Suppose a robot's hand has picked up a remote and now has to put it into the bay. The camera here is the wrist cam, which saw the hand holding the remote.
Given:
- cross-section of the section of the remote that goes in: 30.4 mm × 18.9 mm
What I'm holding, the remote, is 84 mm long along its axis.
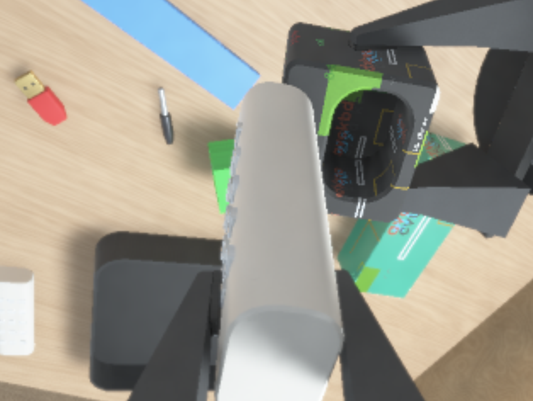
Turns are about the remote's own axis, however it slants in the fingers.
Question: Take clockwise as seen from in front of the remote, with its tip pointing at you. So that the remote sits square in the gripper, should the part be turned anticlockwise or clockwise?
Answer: Clockwise

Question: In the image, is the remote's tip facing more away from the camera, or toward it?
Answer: Away

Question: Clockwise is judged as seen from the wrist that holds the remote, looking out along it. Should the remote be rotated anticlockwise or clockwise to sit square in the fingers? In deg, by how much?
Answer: 12 deg anticlockwise

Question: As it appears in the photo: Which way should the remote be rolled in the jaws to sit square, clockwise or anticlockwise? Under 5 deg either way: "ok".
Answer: Anticlockwise

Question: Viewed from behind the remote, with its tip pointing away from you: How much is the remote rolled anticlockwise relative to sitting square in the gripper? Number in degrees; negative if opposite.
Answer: -12
